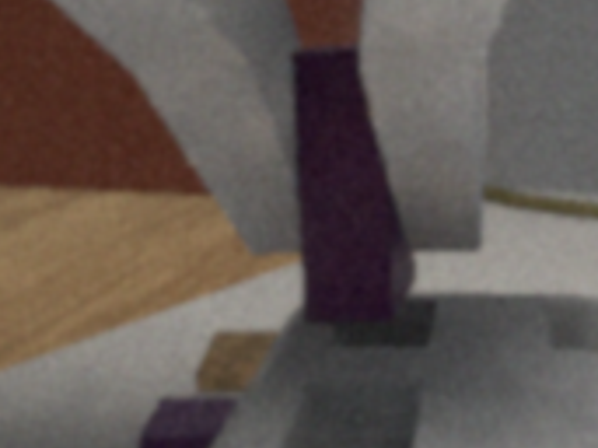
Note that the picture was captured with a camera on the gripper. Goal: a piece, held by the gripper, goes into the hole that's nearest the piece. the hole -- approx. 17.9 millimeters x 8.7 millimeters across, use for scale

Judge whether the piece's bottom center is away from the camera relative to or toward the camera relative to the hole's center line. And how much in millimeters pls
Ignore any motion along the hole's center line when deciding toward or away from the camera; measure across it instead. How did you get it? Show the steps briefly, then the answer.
Bottom at (363,302), hole at (385,321)
Gap along the axis ≈ 2.2 mm
Pushed straight in, it lands at (363,326)
Its miss has a component of 5.7 px toward the camera
Scale that way ≈ 2.75 px/mm
Offset = 5.7 / 2.75 = 2.1 mm
=> 2.1 mm toward

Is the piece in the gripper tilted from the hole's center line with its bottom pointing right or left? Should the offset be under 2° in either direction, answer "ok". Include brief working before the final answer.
Bottom at (363,302)
20 mm back along its center line: (354,74)
If it were straight, that would be at (365,75)
The difference has a component of 11.2 px left
At about 11.75 px/mm, that's 11.2 / 11.75 = 1.0 mm
Its top leans asin(1.0 / 20) = 3° that way, so its bottom points right
=> Right

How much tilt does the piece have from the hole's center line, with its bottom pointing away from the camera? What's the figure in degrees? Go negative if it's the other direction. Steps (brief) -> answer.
If it were straight, the piece would be seen about 77° from end-on
It's seen about 78° from end-on
Its top leans 78 - 77 = 1° away from the camera, so its bottom points toward the camera
=> -1

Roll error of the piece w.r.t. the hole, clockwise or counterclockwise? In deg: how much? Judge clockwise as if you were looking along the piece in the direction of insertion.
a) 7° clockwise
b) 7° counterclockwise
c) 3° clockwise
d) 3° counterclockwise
c

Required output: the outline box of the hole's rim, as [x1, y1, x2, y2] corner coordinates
[326, 297, 437, 348]

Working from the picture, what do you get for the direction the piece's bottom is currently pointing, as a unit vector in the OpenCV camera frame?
[0.02, 0.99, 0.17]
